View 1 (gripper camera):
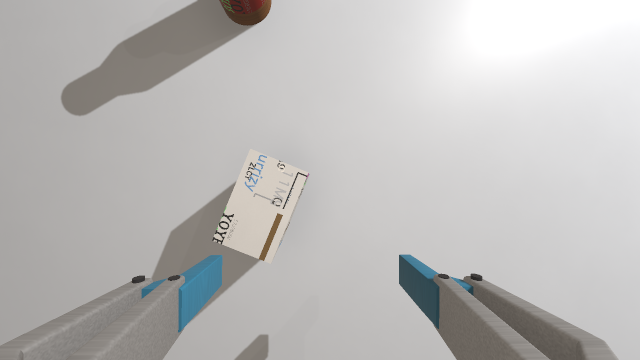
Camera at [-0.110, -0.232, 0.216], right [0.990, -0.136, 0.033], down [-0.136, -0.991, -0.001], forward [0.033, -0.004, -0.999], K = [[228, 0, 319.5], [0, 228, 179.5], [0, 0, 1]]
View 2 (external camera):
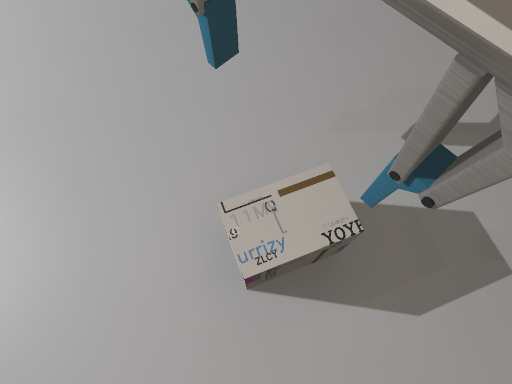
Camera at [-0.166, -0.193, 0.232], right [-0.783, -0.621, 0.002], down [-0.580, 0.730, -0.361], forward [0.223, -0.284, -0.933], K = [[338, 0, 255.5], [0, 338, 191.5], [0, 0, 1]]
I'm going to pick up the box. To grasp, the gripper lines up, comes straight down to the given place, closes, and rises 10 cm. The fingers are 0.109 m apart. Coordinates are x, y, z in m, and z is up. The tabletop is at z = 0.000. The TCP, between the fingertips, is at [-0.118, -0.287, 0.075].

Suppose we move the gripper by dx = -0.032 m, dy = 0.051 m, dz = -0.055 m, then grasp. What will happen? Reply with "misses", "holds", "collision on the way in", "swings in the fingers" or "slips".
holds

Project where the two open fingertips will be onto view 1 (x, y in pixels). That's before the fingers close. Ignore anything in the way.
[202, 190] and [330, 191]

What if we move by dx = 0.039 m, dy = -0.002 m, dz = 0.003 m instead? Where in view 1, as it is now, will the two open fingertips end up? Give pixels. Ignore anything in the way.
[286, 265] and [463, 264]

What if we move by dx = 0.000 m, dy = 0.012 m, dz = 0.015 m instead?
[207, 259] and [406, 259]

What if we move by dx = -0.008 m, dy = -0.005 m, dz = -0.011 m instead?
[217, 273] and [382, 272]

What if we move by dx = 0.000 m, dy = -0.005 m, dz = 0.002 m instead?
[221, 279] and [401, 277]

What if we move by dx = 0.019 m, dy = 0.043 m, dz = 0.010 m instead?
[237, 197] and [427, 198]

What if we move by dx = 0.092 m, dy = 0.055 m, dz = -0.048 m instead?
[346, 165] and [474, 167]

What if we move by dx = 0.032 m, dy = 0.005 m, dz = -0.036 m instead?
[281, 239] and [419, 239]

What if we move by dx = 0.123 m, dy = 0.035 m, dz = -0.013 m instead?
[402, 185] and [556, 187]
